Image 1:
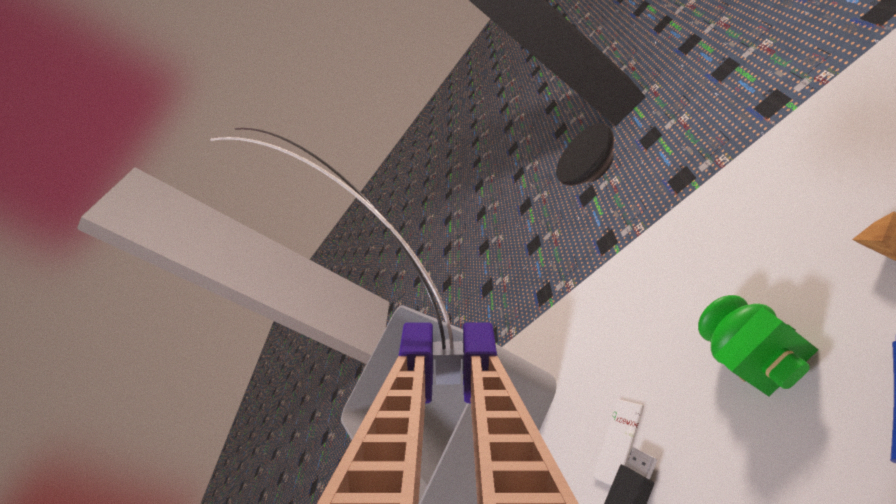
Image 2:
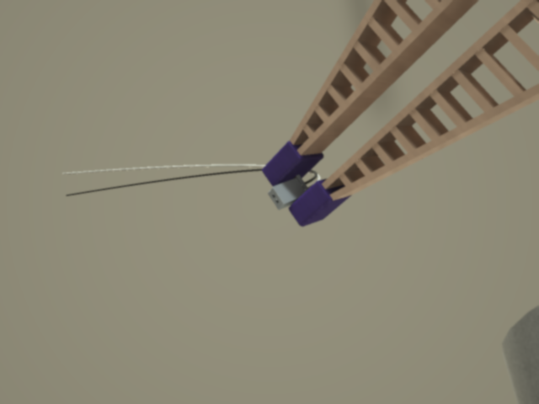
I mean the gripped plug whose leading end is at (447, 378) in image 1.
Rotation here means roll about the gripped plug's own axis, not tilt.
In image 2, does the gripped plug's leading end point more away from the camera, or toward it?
toward
